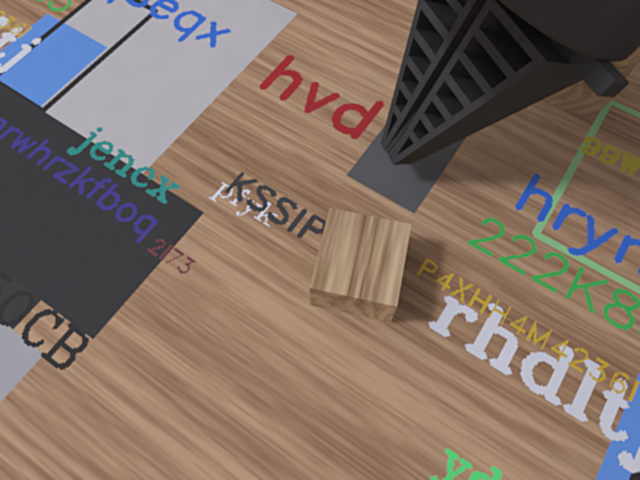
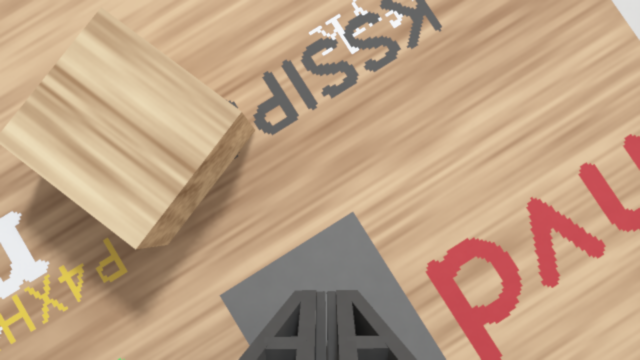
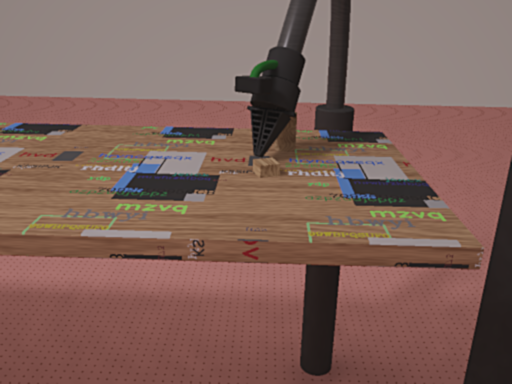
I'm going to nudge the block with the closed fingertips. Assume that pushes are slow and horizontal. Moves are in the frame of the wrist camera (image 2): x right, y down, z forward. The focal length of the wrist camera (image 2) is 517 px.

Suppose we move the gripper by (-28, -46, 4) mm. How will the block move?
It slides, and turns counterclockwise by about 30° (seen from above).
